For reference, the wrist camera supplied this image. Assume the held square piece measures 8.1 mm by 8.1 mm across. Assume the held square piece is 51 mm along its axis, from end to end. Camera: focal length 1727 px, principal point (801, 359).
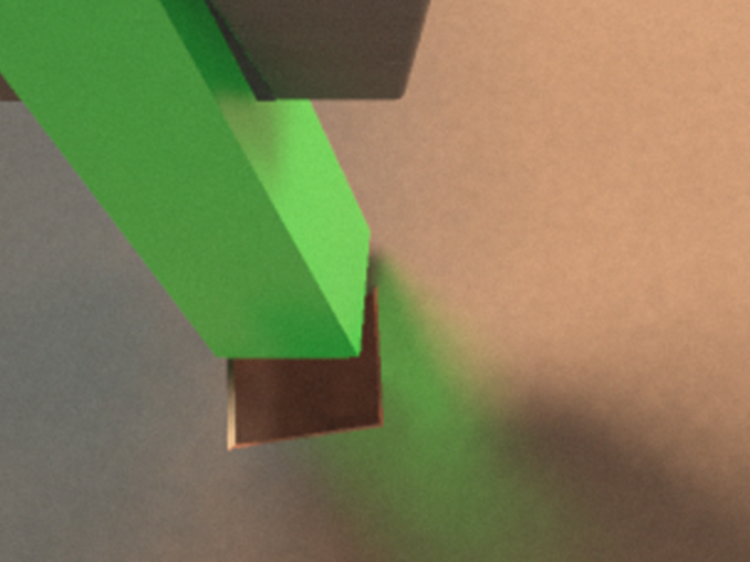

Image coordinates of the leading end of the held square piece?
(294, 293)

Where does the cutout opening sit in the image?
(303, 365)

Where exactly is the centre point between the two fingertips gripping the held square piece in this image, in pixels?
(174, 55)

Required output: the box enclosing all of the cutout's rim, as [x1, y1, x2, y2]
[231, 290, 378, 443]

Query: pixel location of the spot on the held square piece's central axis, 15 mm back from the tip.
(220, 169)

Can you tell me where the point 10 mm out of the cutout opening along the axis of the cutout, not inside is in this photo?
(244, 296)

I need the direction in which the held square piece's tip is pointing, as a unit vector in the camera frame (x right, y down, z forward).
[-0.02, 0.39, 0.92]

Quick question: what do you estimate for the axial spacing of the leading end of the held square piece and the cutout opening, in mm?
1.6 mm

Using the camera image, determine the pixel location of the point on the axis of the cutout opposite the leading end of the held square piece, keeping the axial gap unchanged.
(295, 355)

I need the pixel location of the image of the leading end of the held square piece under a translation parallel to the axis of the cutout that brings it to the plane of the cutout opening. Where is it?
(303, 304)

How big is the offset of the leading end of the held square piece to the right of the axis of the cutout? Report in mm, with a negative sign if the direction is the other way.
-0.4

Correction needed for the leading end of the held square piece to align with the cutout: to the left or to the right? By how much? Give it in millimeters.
right, 0.4 mm

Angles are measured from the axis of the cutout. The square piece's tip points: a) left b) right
a

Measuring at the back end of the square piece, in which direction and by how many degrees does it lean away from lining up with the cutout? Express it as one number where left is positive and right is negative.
-4°

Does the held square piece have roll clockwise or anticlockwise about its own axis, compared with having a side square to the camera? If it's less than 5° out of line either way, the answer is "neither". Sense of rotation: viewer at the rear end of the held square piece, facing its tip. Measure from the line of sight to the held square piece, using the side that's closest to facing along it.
clockwise

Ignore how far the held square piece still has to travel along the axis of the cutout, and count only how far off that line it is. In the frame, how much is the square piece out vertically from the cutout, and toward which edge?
3.9 mm, toward the top edge

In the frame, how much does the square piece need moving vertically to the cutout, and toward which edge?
3.9 mm, toward the bottom edge

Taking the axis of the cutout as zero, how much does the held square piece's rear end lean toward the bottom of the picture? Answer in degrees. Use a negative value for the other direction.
-1

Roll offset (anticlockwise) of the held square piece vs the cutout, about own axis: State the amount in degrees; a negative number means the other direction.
-7

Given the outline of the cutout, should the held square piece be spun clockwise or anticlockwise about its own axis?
anticlockwise
